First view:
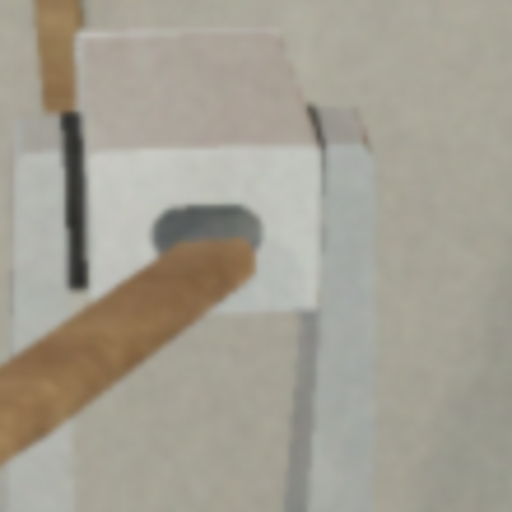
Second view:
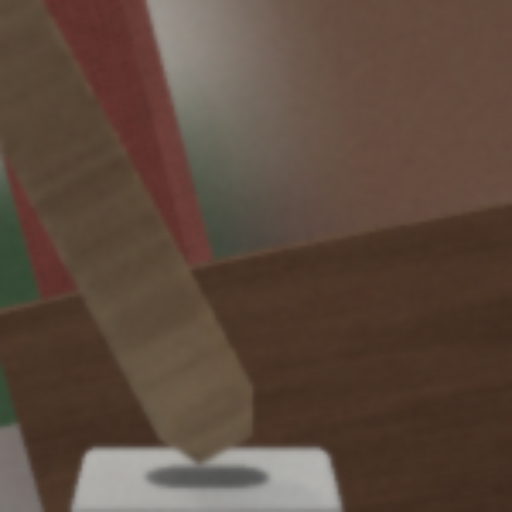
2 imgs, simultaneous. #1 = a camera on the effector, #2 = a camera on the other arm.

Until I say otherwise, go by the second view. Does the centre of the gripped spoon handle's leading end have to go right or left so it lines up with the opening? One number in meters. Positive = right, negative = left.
-0.0018
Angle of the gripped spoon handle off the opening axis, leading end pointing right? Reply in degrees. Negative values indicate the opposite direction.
28.0
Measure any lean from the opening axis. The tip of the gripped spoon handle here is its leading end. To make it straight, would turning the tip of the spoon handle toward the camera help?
No
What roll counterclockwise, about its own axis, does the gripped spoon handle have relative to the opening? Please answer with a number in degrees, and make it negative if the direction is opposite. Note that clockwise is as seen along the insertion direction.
12.6
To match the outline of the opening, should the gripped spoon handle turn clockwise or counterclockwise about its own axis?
clockwise
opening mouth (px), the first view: (207, 234)
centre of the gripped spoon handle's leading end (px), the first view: (226, 252)
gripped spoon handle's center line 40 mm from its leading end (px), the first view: (61, 372)
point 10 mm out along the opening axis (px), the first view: (215, 275)
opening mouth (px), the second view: (207, 476)
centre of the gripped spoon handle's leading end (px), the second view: (225, 448)
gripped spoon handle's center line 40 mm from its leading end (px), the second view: (30, 89)
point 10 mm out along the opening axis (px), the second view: (207, 379)
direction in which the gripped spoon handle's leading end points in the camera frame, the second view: [0.47, 0.85, 0.23]
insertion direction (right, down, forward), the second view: [0.00, 0.92, 0.40]
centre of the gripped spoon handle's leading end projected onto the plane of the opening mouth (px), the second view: (225, 479)
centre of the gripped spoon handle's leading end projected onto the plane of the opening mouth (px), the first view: (223, 239)
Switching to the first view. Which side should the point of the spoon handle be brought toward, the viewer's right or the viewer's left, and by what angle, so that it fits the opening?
The viewer's left, 25.8°
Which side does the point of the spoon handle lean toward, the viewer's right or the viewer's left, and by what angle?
The viewer's right, 25.8°
